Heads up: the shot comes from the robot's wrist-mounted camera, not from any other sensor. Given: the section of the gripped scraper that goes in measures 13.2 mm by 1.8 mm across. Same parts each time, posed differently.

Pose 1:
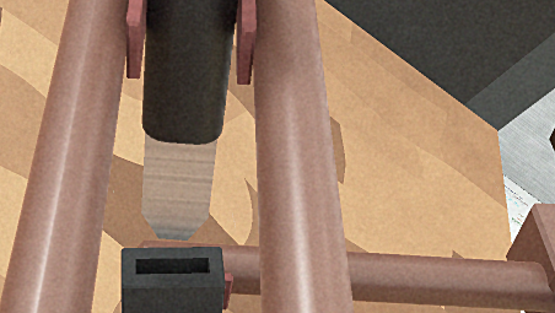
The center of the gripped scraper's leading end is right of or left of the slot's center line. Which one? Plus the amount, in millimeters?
Left, 0.2 mm

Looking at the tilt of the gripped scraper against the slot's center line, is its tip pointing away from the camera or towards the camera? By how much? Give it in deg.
Towards, 2°

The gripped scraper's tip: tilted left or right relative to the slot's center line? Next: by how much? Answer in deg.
Left, 1°

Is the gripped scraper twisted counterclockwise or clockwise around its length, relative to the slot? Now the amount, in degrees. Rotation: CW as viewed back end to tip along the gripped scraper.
Clockwise, 5°

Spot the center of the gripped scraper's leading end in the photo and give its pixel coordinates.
(172, 237)

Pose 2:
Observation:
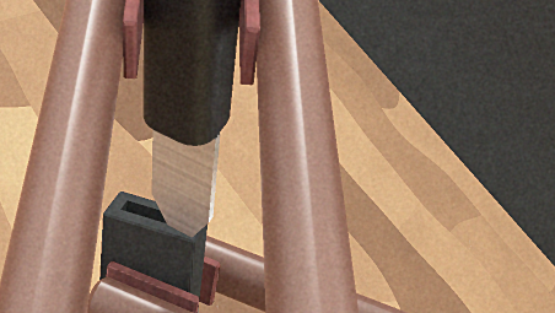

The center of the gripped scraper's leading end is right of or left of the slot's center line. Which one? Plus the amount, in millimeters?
Right, 5.5 mm

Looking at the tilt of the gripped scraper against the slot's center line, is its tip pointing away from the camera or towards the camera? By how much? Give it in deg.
Away, 16°

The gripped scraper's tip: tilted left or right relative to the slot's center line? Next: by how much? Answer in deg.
Right, 2°

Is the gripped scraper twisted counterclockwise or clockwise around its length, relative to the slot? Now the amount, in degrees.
Clockwise, 10°

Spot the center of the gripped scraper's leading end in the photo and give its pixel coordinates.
(180, 229)

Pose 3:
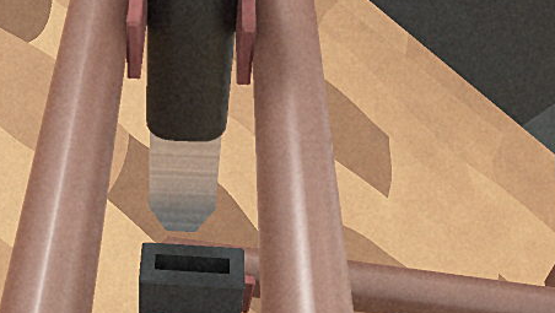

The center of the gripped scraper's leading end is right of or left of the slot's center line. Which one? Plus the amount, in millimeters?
Left, 2.8 mm

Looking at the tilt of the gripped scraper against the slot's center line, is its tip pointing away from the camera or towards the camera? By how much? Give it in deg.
0°

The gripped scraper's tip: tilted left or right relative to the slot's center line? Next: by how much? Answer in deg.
0°

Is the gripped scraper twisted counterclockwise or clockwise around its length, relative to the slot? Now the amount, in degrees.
Counterclockwise, 1°

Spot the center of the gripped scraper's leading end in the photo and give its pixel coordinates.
(180, 229)
